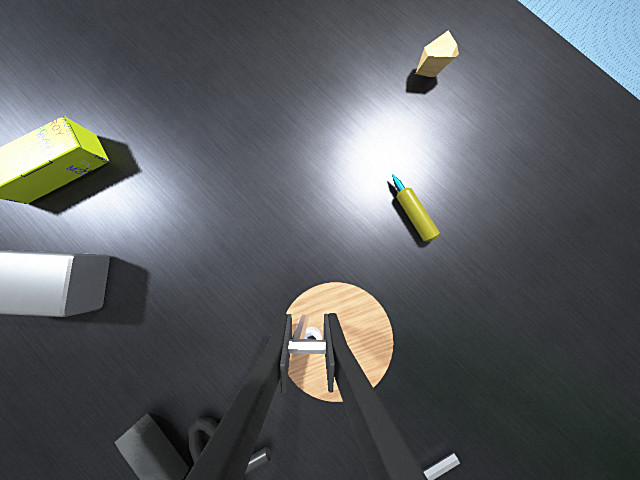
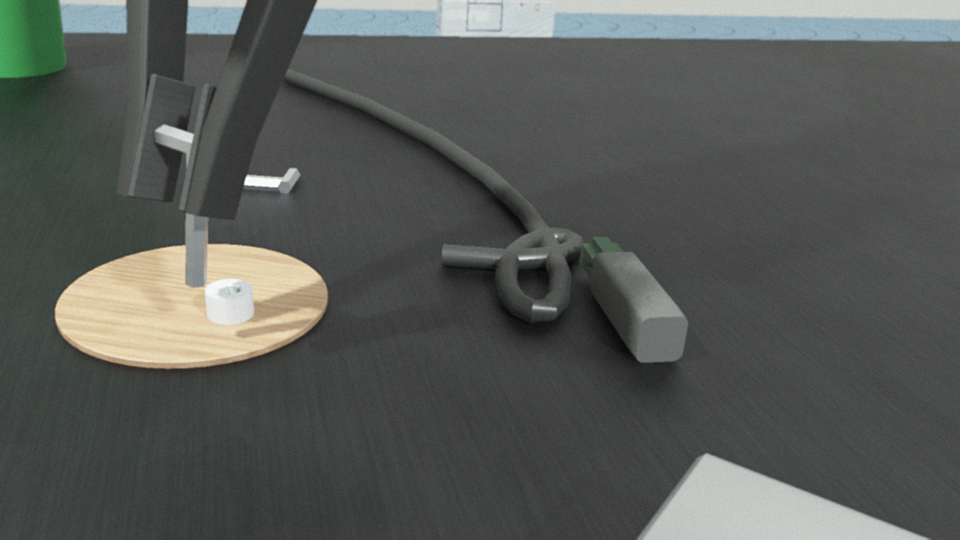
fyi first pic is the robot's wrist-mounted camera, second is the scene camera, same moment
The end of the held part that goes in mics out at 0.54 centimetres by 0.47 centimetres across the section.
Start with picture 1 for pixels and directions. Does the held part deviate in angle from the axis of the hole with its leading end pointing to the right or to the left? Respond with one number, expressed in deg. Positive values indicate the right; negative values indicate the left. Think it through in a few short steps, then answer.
Leading end at (304, 318)
30 mm back along its center line: (297, 340)
If it were straight, that would be at (300, 335)
The difference has a component of 2.5 px to the left
At about 2.28 px/mm, that's 2.5 / 2.28 = 1.1 mm
Its back end leans asin(1.1 / 30) = 2° that way, so its leading end points to the right
Answer: 2
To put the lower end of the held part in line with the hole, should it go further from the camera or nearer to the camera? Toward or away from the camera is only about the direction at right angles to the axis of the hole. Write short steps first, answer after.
Picture 1: leading end at (304, 318), hole at (311, 340)
Picture 2: leading end at (196, 284), hole at (229, 289)
Let g be the gap along the axis, d the offset away from picture 1's camera, and s the offset to the right in picture 1
s ≈ -6.0 mm
In picture 1 it looks -11.6 mm out along the axis: 0.32 g + 0.95 d + 0.06 s = -11.6
In picture 2 it looks 1.7 mm out along the axis: 0.9 g + 0.27 d + 0.34 s = 1.7
Solving: g = 8.6 mm, d = -14.7 mm
Answer: Further
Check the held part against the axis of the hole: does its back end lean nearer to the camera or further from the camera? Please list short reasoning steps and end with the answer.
If it were straight, the held part would be seen about 14° from end-on
It's seen about 18° from end-on
Its back end leans 18 - 14 = 4° further from the camera, so its leading end points nearer to the camera
Answer: Further
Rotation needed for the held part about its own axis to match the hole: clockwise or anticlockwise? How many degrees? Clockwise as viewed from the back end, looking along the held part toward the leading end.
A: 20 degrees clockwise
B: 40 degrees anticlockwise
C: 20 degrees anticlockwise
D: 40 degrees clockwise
C
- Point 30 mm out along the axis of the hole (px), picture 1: (310, 363)
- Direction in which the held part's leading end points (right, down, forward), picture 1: [0.03, 0.03, 1.00]
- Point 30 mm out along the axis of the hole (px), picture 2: (222, 184)
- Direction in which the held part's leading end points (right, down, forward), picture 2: [-0.13, 0.92, 0.38]
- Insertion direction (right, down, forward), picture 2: [-0.06, 0.91, 0.42]
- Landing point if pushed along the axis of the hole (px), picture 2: (198, 315)
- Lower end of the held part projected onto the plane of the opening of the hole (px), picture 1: (304, 314)
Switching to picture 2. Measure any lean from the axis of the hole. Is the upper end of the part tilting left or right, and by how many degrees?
Right, 5 degrees
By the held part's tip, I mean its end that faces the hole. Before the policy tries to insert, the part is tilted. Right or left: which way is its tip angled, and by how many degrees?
Left, 5 degrees
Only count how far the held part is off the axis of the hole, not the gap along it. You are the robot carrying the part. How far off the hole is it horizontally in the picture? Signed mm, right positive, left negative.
-8.2 mm
